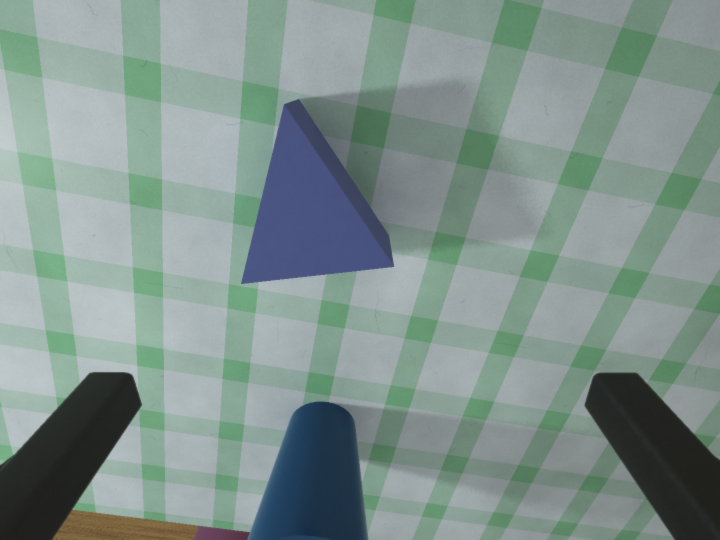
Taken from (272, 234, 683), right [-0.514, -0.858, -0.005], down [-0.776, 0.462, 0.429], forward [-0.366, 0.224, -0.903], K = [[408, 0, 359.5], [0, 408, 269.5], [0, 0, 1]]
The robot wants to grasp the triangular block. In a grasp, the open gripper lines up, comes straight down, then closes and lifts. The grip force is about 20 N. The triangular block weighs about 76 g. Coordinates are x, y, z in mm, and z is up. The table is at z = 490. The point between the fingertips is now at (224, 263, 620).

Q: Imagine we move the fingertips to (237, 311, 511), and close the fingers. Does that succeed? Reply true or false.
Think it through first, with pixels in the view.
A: Open fingertips: (158, 245) and (353, 245)
Their height above the table: 21 mm
Way in: a finger hits the triangular block at (372, 251).
Answer: false

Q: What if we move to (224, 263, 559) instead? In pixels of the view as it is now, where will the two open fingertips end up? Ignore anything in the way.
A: (229, 262) and (495, 262)

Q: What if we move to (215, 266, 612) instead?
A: (171, 397) and (567, 398)

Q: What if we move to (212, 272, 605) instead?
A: (177, 396) and (536, 396)

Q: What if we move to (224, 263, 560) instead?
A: (227, 264) and (496, 264)
